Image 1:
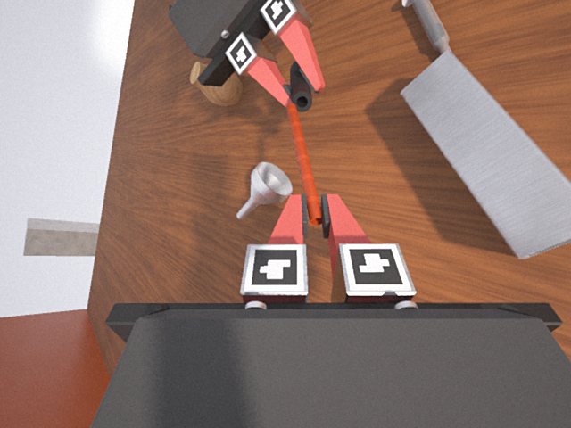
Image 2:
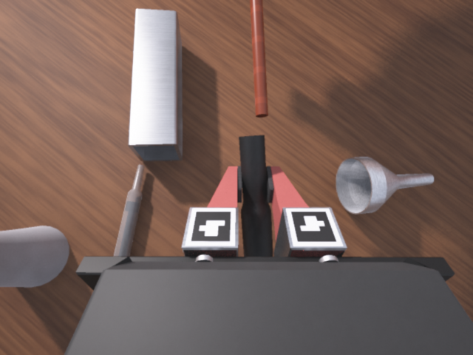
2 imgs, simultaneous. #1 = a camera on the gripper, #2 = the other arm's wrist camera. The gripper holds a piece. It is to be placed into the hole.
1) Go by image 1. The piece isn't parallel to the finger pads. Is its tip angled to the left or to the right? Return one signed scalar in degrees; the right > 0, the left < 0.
-7

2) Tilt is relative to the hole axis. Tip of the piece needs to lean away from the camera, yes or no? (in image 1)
Yes

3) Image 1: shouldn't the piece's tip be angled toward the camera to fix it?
no
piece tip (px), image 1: (291, 107)
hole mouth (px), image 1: (302, 101)
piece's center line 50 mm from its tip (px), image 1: (304, 167)
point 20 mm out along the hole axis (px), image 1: (303, 115)
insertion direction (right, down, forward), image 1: [0.01, -0.69, 0.72]
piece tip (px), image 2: (261, 115)
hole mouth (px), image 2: (251, 135)
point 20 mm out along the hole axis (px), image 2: (249, 90)
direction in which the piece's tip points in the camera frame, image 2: [0.05, 1.00, 0.00]
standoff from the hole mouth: 8 mm
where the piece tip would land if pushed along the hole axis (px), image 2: (262, 135)
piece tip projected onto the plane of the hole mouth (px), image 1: (291, 102)
